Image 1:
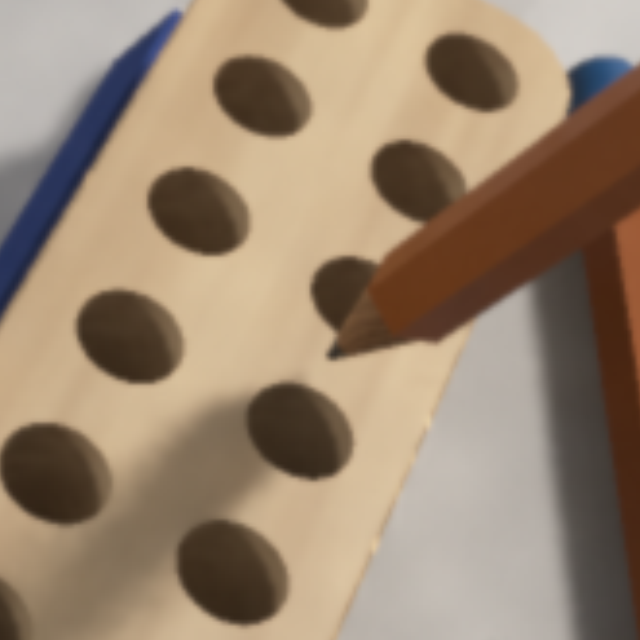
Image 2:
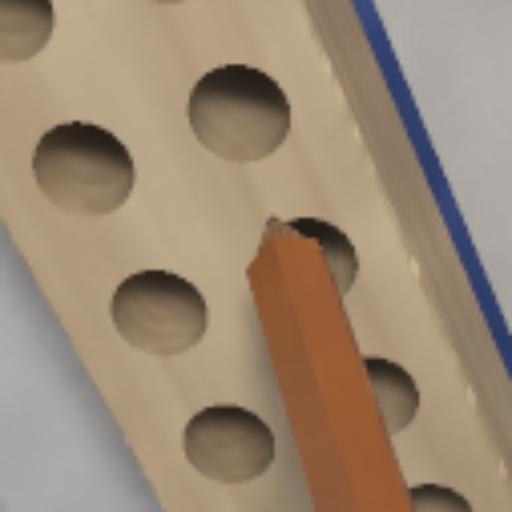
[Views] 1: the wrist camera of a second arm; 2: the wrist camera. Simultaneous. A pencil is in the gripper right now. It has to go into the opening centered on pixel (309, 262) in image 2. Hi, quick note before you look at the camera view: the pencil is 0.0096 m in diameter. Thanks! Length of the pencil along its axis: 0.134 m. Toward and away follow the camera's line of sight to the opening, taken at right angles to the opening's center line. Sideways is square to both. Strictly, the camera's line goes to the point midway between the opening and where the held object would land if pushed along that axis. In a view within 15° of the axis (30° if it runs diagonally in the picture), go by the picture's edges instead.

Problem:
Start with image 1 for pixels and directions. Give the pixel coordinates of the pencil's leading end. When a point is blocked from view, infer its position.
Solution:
(330, 356)
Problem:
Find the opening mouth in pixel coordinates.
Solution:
(300, 430)
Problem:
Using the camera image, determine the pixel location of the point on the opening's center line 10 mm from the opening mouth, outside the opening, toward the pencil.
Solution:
(345, 372)
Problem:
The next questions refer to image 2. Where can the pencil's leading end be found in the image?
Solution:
(272, 219)
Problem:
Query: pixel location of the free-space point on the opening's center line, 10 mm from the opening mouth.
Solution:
(303, 306)
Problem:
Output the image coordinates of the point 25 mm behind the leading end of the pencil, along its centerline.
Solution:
(307, 328)
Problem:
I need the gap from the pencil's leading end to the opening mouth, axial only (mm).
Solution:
2.9
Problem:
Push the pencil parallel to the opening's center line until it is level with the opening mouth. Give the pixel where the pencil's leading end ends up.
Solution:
(274, 207)
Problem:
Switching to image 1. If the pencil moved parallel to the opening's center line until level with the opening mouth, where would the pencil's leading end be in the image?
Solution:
(317, 372)
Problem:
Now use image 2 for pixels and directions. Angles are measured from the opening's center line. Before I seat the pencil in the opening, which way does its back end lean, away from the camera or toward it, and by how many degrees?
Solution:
Toward the camera, by 3 degrees.
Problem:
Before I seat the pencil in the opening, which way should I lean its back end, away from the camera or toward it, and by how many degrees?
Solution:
Away from the camera, by 3 degrees.
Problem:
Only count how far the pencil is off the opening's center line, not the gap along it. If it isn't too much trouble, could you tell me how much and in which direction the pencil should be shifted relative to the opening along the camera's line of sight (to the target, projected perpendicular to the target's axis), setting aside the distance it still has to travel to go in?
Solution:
6.0 mm away from the camera
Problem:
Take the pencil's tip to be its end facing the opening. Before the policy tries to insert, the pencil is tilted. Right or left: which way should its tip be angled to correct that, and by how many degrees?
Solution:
Right, 12 degrees
